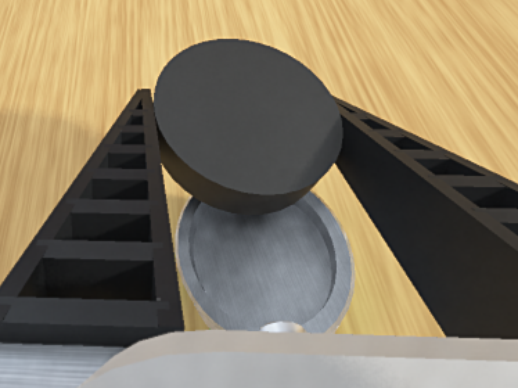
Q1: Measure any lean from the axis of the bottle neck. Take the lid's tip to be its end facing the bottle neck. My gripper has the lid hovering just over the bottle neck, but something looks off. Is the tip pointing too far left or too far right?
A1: Too far left.
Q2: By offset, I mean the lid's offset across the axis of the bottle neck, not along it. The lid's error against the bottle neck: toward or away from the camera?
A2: Away
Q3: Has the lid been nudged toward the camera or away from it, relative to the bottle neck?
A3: Away from it
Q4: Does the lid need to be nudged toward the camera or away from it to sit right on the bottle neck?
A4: Toward it
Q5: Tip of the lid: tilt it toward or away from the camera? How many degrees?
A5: Away, 2°
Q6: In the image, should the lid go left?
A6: No
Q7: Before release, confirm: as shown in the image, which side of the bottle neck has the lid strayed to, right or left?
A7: Left
